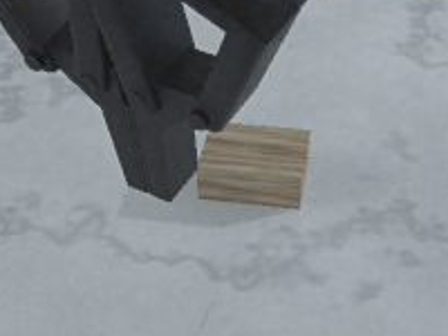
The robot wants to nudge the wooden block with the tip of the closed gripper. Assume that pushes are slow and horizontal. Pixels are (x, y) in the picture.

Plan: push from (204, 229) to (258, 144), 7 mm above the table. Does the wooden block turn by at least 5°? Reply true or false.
true
